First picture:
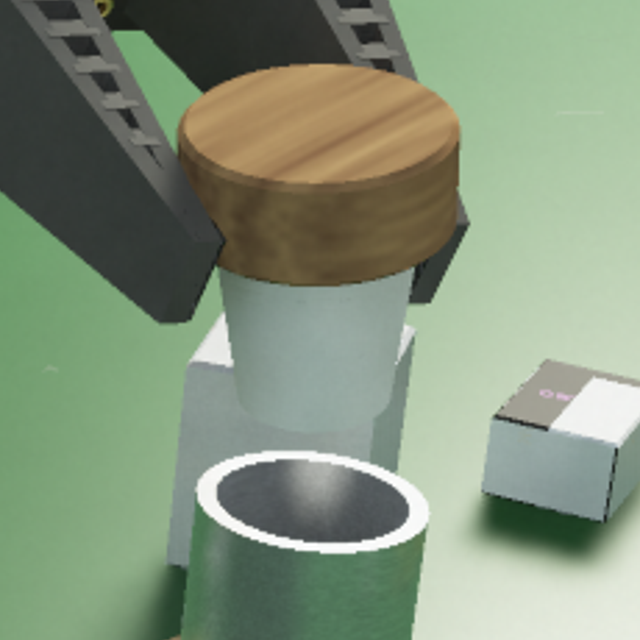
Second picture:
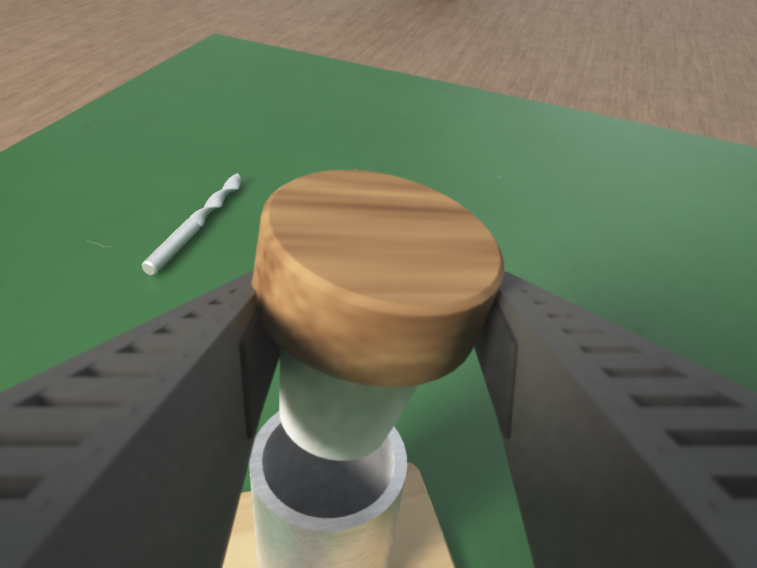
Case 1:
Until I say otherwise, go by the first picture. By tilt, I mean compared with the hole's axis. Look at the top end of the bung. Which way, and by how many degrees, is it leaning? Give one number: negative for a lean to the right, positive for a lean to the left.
+5°
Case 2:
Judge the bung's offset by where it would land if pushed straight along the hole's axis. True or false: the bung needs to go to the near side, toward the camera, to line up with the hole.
True
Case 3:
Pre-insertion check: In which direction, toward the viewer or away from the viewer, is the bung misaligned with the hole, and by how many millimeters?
Away from the viewer, 0.7 mm
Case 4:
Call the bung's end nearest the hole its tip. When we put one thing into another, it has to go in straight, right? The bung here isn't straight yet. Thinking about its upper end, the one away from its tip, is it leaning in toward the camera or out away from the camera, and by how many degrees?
In toward the camera, 7 degrees.
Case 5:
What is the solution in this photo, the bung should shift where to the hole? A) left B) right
B
